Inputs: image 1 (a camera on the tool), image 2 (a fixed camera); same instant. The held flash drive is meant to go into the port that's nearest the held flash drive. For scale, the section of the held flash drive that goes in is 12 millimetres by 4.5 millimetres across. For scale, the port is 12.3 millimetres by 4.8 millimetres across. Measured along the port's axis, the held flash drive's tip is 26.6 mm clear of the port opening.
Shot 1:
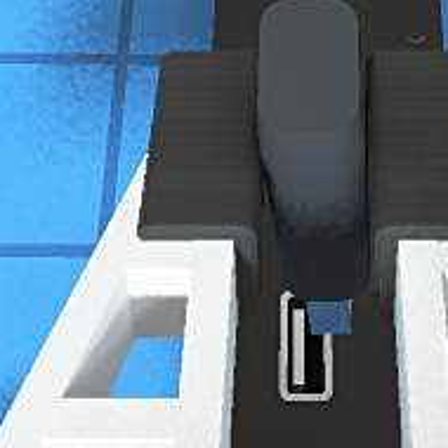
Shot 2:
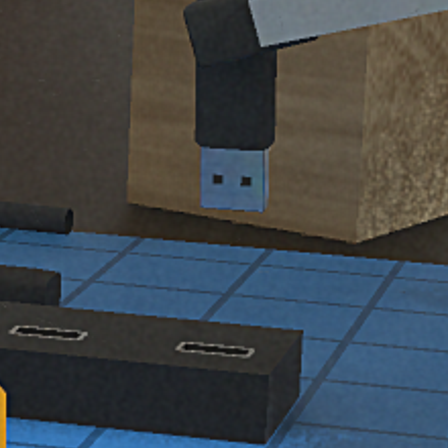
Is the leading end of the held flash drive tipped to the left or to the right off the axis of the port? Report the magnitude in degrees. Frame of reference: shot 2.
2 degrees right

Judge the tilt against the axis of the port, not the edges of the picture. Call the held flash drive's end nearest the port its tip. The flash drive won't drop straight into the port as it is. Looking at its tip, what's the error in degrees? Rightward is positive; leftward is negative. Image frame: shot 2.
+2°

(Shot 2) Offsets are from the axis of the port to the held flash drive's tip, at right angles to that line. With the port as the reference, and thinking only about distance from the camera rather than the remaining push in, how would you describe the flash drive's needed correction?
Closer to the camera

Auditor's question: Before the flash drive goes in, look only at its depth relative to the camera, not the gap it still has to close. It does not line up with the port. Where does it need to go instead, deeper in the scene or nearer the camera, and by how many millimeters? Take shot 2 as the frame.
Nearer the camera, 1.8 mm

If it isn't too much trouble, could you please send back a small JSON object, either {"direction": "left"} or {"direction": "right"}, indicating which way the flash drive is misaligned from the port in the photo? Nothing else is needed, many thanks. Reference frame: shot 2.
{"direction": "right"}

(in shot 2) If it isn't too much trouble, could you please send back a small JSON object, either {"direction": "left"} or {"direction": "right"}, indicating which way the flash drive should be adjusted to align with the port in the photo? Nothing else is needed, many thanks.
{"direction": "left"}

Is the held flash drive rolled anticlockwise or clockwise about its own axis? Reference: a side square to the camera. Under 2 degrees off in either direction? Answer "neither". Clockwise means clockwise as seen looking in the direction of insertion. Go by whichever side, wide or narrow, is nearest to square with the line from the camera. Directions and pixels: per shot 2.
clockwise

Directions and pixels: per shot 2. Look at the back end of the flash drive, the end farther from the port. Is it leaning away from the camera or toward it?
Toward it

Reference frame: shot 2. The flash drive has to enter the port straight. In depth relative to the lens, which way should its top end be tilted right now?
Away from the lens

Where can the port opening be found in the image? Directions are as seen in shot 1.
(305, 344)

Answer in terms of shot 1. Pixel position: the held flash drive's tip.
(330, 281)

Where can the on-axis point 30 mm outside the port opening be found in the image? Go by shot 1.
(311, 254)

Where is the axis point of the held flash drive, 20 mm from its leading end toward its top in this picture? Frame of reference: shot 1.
(323, 205)

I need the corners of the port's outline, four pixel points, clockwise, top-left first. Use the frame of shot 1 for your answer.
(287, 297), (324, 297), (325, 393), (286, 393)

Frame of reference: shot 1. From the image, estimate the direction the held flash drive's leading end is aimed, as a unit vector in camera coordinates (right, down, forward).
[0.05, 0.62, 0.78]

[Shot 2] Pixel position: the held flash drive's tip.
(233, 207)

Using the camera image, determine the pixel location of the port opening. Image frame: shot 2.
(215, 349)

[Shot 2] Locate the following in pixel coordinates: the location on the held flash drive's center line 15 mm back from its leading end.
(235, 127)

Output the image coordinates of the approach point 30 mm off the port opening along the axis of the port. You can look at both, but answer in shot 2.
(222, 190)

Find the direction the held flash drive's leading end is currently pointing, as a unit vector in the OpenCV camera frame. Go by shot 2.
[0.00, 0.97, 0.26]

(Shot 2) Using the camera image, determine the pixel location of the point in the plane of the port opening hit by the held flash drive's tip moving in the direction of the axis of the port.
(227, 347)

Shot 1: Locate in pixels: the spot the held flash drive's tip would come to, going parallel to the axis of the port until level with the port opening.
(323, 358)

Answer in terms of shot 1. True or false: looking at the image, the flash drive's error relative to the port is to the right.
True

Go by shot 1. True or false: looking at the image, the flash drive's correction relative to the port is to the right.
False
